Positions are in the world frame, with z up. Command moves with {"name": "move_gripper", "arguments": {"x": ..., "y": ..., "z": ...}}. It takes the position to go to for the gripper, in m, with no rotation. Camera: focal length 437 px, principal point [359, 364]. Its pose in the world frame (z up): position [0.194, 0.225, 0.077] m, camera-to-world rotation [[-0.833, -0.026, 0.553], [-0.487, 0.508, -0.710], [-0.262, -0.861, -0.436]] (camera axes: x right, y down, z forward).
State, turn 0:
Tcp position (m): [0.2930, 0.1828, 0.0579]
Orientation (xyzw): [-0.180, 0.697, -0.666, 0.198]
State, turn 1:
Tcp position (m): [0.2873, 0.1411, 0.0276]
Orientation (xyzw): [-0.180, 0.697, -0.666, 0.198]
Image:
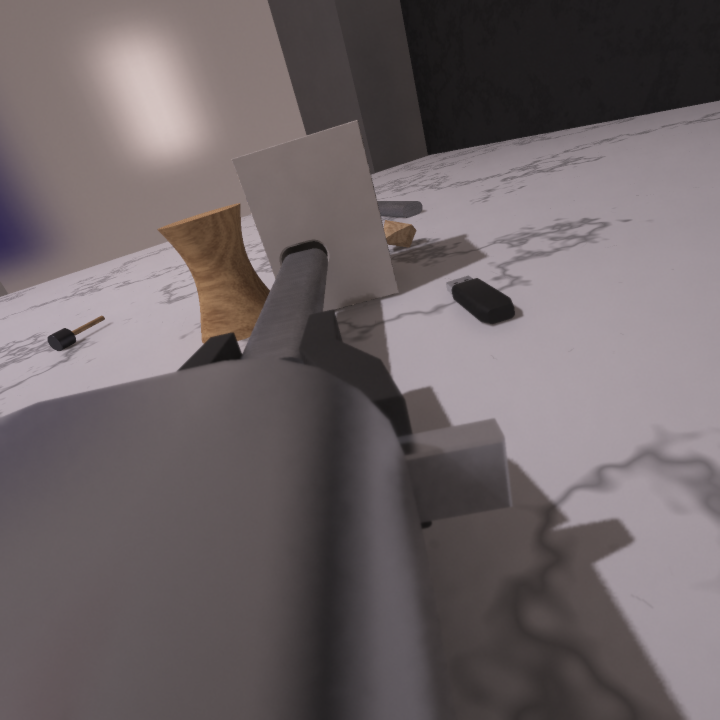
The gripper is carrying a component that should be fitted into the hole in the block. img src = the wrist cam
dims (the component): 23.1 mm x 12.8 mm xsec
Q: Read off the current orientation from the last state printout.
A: [-0.180, 0.697, -0.666, 0.198]

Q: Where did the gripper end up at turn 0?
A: [0.2930, 0.1828, 0.0579]

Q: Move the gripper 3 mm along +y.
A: {"name": "move_gripper", "arguments": {"x": 0.2873, "y": 0.1441, "z": 0.0276}}

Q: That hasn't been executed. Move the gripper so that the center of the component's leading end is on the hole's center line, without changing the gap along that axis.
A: {"name": "move_gripper", "arguments": {"x": 0.2883, "y": 0.1417, "z": 0.0285}}
